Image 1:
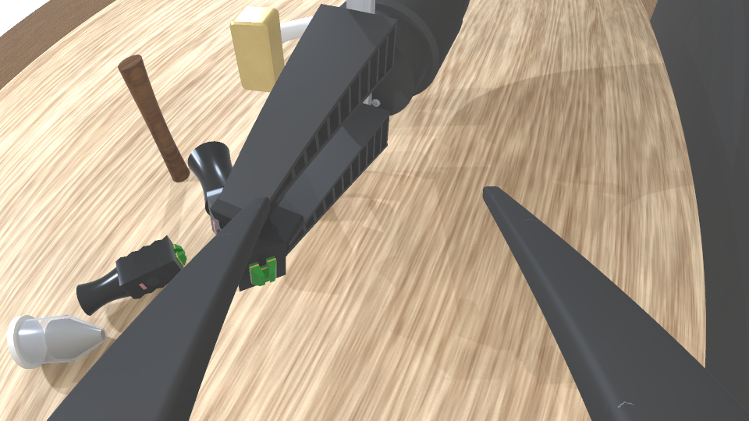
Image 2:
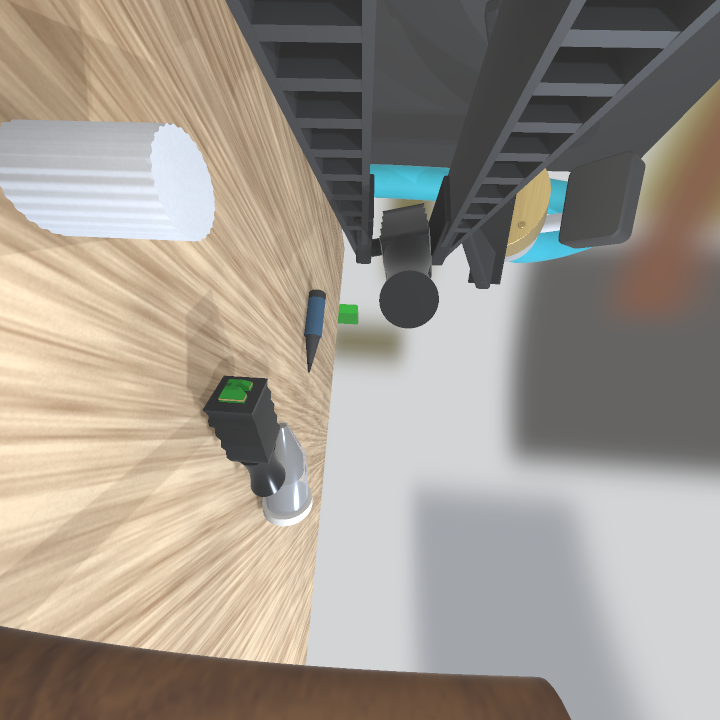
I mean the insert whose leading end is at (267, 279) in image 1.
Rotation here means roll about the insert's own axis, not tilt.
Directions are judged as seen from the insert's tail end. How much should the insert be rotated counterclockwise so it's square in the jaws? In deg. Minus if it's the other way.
-12.7
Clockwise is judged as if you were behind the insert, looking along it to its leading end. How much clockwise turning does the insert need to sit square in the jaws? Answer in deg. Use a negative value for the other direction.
12.7
